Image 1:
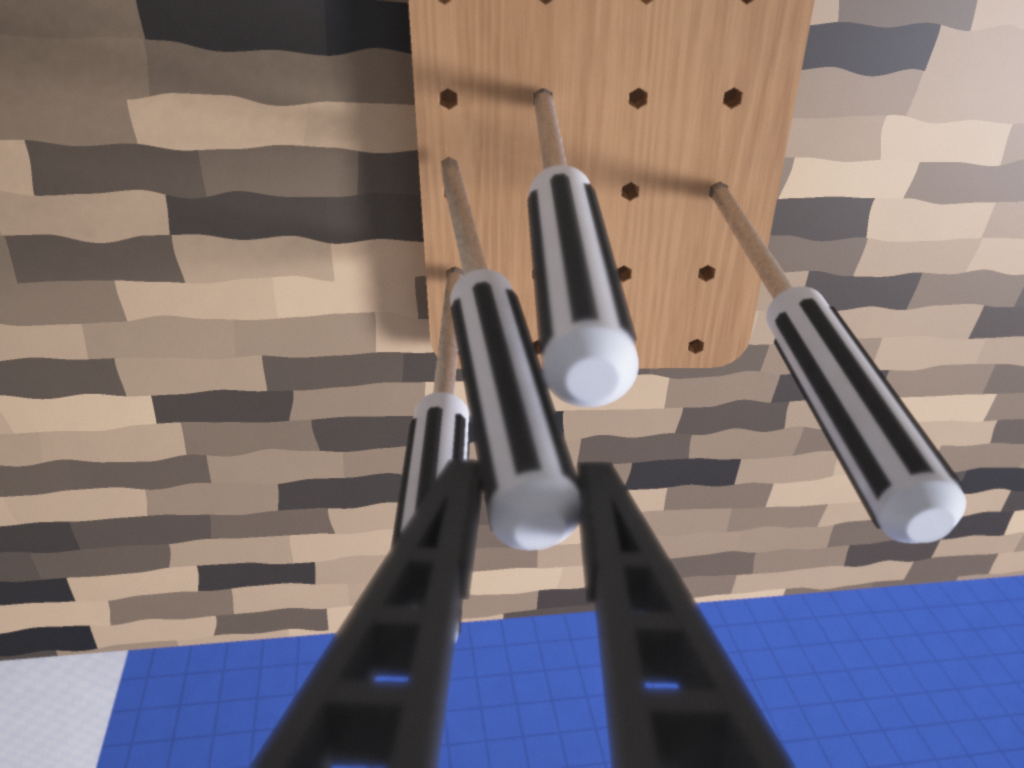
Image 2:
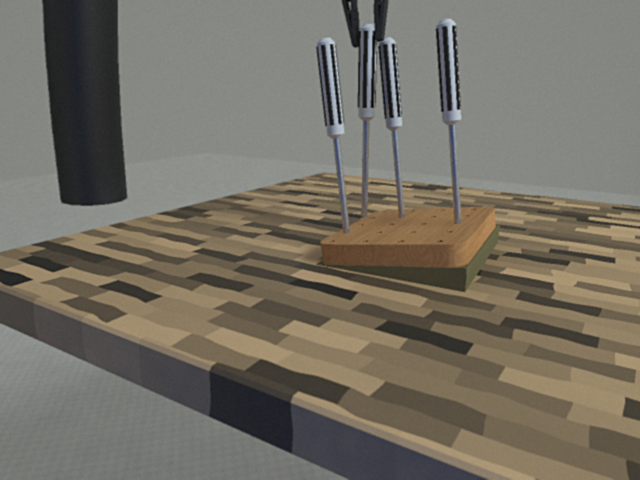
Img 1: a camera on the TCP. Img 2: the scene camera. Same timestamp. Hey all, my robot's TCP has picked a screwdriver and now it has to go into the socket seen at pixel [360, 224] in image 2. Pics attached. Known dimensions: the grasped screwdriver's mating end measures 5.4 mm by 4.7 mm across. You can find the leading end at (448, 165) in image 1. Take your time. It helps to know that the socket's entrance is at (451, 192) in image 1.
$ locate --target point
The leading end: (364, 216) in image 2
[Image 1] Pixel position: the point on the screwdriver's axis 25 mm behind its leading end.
(456, 196)

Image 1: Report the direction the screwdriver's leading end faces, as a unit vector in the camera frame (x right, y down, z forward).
[-0.15, -0.55, 0.82]

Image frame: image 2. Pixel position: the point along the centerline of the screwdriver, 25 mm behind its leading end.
(364, 187)

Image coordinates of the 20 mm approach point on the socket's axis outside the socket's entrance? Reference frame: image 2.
(358, 201)

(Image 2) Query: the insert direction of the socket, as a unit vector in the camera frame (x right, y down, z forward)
[0.12, 0.97, 0.22]

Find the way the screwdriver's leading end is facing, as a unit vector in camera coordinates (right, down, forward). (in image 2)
[0.00, 0.96, 0.28]

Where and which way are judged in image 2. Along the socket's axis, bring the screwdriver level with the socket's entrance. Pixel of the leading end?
(364, 222)

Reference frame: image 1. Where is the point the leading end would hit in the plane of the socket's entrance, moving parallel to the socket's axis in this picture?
(449, 159)

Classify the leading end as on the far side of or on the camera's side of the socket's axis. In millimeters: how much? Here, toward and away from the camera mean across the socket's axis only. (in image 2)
9.3 mm to the far side

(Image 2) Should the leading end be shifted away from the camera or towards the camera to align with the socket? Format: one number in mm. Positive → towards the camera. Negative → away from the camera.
9.3

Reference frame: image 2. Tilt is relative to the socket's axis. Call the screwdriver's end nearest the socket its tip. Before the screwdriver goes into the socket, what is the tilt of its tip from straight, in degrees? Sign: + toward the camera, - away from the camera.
-3°

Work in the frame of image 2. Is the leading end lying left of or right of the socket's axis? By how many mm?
3.9 mm right

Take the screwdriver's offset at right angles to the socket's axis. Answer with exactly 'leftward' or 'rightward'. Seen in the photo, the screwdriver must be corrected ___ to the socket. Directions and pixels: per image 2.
leftward
